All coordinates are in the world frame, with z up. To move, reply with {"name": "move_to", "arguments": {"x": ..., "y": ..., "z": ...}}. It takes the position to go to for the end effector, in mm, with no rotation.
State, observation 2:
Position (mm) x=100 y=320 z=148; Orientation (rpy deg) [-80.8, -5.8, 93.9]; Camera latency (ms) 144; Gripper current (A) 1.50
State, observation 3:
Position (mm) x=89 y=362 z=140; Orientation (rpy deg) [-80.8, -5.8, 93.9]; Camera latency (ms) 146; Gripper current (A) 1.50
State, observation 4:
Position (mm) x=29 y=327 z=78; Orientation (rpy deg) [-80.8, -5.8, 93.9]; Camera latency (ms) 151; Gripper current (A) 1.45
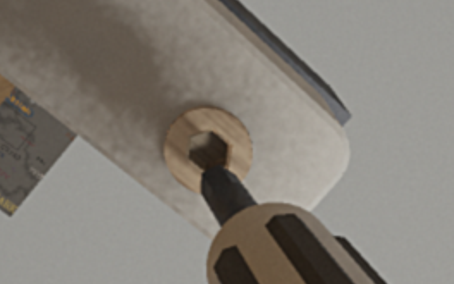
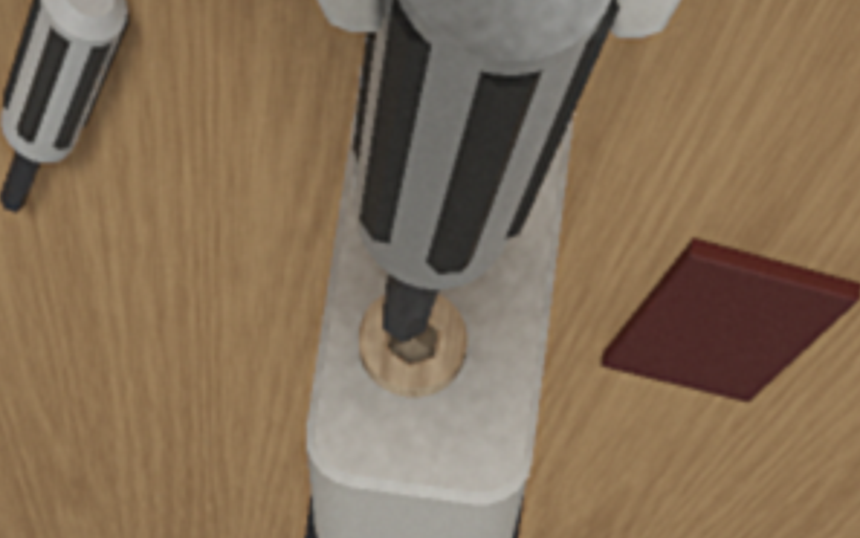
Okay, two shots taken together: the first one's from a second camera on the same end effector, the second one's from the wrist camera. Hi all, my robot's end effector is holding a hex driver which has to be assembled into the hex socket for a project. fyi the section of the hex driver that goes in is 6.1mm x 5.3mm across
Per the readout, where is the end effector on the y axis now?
327
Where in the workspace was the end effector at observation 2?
x=100 y=320 z=148
